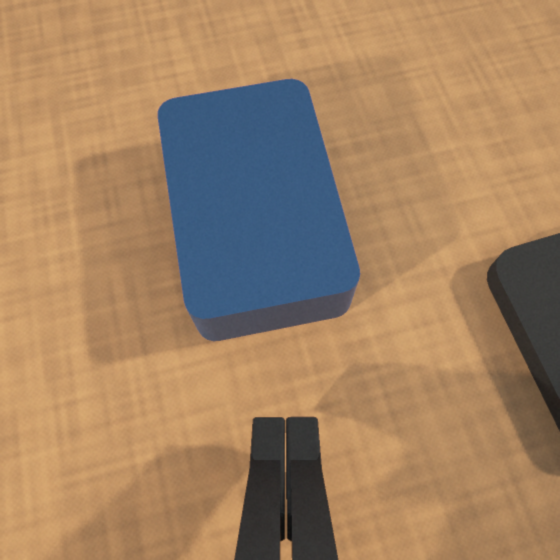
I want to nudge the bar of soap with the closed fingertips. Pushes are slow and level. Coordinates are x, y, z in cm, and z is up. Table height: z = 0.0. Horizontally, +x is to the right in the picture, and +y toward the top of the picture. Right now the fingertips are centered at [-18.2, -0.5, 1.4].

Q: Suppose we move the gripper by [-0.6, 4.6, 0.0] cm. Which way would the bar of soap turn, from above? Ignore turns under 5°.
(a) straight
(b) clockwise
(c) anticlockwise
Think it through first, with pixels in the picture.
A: The push goes from [285, 429] to [265, 271].
In the picture, it goes mostly up.
The center of mass is at [253, 206]. Projected to the push's height, it's at [253, 201].
The push's line passes through the center of mass.
Pushing up, through the center of mass, slides it with almost no turn.
Answer: a
